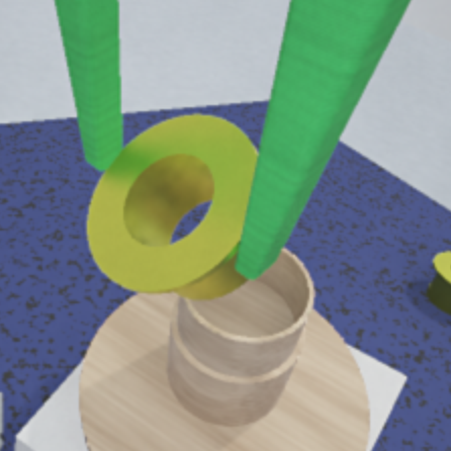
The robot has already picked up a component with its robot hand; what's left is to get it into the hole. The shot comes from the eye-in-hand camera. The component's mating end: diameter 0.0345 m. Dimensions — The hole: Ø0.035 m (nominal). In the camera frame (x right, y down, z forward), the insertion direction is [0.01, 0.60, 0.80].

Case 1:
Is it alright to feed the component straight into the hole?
Not yet. Tilt the component's back end 27° right and 20° to the far side, pivoting on its leading end. Shift the component 12 mm right and 2 mm to the near side. Then push it straight in.
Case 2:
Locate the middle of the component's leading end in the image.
(209, 240)
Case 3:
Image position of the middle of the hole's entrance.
(247, 284)
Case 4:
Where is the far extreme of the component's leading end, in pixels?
(212, 185)
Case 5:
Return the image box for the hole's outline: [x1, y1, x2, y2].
[185, 238, 309, 337]
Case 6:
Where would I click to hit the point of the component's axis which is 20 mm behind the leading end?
(175, 207)
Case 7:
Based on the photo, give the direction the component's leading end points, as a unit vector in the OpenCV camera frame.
[0.52, 0.35, 0.78]
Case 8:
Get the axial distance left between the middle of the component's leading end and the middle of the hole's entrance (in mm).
13 mm
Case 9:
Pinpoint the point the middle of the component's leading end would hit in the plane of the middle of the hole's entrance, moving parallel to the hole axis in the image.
(205, 270)
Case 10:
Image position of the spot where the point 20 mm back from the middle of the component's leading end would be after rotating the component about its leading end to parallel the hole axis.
(217, 186)
